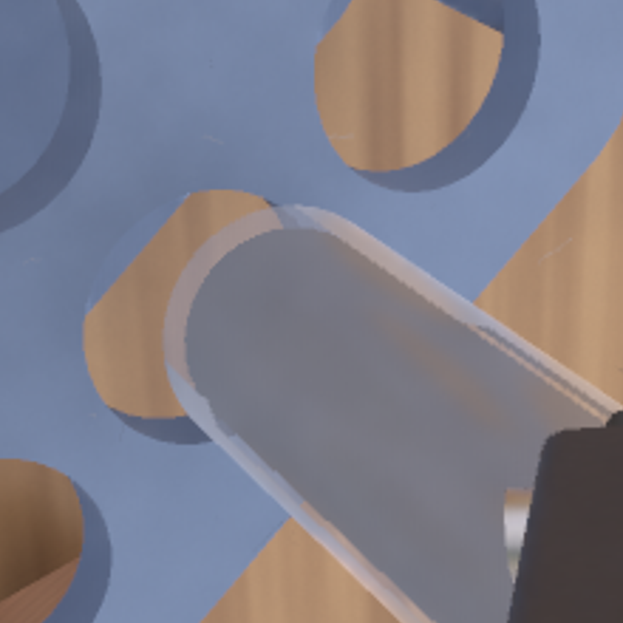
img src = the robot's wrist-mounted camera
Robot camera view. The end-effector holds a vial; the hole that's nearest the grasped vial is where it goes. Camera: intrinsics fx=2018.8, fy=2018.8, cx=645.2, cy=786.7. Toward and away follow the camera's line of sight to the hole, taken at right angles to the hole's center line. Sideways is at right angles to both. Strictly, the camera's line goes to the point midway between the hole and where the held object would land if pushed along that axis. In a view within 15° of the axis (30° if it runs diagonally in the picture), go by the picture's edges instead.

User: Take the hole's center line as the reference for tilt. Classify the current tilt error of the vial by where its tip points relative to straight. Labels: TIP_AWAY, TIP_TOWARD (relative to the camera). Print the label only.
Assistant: TIP_AWAY
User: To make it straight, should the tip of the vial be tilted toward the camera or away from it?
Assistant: The tip should be tilted 7° toward the camera.
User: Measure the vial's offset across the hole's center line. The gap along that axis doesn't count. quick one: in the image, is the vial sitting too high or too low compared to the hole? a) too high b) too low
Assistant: a
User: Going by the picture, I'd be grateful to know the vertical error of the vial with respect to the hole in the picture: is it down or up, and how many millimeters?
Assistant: Up, 3.9 mm
